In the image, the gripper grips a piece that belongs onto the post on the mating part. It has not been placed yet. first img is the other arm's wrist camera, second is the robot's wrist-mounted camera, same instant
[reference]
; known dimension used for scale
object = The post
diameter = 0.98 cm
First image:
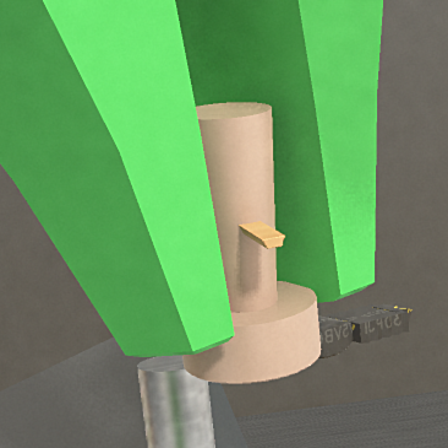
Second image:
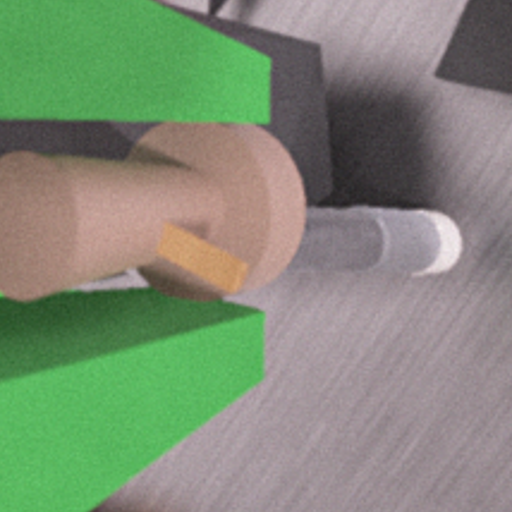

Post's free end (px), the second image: (140, 235)
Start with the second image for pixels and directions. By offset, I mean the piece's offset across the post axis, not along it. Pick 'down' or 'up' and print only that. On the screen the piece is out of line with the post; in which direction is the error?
up
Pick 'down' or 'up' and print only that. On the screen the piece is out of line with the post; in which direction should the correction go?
down
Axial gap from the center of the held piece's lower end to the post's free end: 1.5 mm
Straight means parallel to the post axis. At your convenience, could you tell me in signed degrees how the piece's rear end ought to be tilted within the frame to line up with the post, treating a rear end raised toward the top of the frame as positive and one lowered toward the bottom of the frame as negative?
+5°
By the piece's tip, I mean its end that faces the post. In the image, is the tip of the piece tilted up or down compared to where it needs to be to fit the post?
up
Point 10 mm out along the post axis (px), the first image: (163, 295)
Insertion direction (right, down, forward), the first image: [0.05, 0.96, 0.26]
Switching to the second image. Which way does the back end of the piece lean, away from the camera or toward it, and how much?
Toward the camera, 5 degrees.
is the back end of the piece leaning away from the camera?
no
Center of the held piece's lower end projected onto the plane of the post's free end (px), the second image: (235, 205)
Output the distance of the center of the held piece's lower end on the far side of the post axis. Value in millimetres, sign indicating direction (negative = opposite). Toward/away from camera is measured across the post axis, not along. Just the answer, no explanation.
-13.6
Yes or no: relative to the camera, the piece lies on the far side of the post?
No
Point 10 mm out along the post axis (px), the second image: (85, 234)
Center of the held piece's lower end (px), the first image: (252, 357)
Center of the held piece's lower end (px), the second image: (227, 204)
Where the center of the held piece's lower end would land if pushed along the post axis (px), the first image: (254, 368)
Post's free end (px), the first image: (171, 362)
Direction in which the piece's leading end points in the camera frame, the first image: [0.04, 0.93, 0.37]
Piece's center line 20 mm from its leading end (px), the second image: (124, 214)
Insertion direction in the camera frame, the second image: [0.62, 0.18, 0.76]
